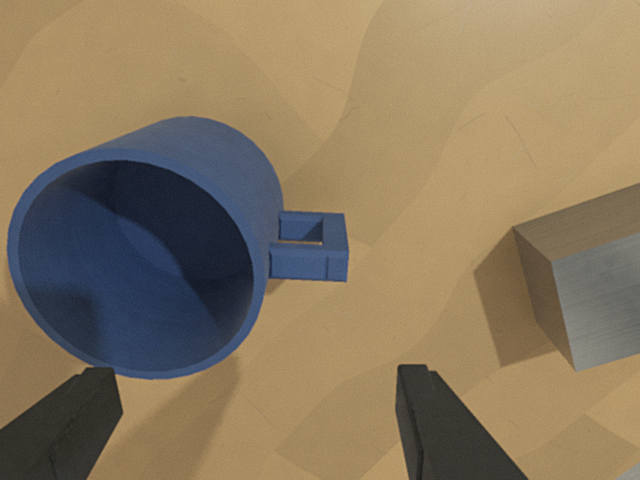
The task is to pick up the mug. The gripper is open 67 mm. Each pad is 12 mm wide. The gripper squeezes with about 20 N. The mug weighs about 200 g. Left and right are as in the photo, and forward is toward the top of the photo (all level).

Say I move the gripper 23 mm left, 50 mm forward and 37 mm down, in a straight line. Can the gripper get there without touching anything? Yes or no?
Yes

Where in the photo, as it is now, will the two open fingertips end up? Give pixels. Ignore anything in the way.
(63, 153) and (303, 149)

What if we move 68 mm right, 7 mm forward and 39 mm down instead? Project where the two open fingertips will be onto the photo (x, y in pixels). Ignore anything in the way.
(382, 291) and (597, 289)

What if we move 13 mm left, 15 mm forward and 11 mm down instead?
(75, 314) and (340, 311)
